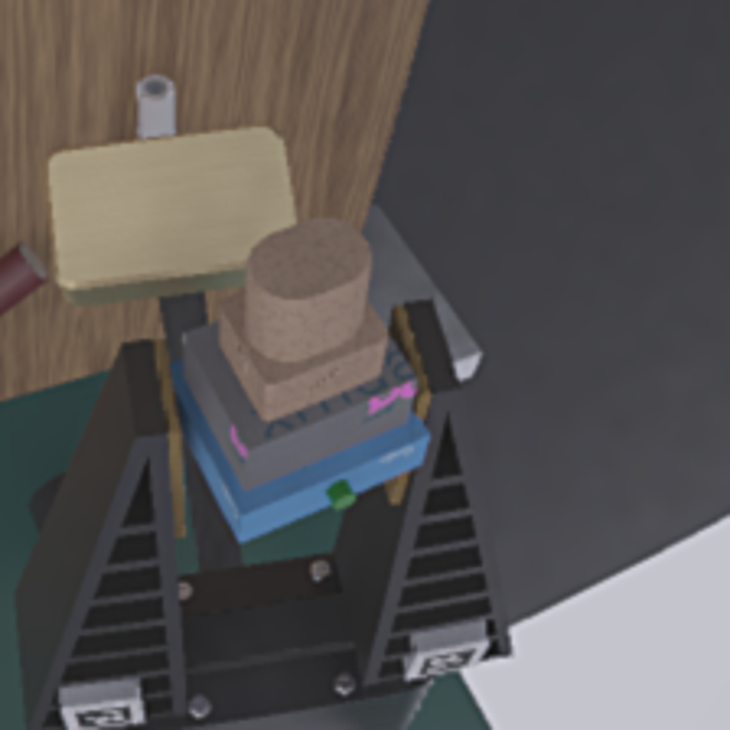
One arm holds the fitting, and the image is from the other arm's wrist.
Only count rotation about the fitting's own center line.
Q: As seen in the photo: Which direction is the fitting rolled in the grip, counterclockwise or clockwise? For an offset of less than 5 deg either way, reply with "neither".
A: Counterclockwise
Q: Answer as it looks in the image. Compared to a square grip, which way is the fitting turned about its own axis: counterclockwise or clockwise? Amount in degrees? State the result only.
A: Counterclockwise, 15 deg
